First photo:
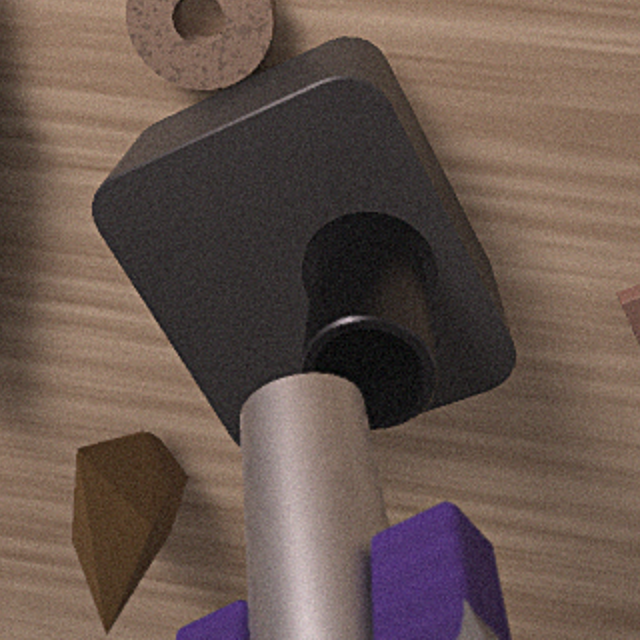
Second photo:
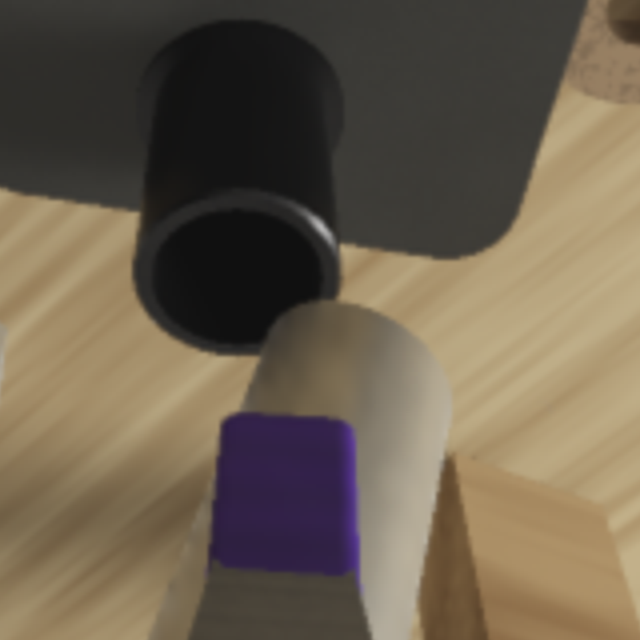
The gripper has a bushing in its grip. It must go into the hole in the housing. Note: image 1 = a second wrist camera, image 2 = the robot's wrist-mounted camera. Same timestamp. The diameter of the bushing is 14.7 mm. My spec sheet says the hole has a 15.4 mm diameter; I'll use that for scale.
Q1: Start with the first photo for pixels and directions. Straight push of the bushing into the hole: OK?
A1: Not yet. Swing the bushing's rear end 13° left and 15° to the near side, pivoting on its tip. Move the bushing 8.1 mm right and 5.4 mm to the far side. Then slide it straight in.
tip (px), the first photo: (302, 411)
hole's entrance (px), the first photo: (368, 376)
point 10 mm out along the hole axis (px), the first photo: (368, 436)
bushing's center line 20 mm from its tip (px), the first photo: (328, 619)
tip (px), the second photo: (356, 379)
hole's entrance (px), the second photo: (237, 278)
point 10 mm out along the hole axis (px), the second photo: (235, 376)
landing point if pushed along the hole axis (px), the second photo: (343, 254)
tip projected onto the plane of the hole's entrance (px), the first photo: (311, 337)
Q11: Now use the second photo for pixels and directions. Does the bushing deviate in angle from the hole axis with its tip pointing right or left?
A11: right
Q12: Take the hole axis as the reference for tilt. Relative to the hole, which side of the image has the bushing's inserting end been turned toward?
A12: Right
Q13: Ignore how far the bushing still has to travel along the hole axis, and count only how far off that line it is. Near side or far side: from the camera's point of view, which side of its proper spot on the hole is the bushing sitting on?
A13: Near side
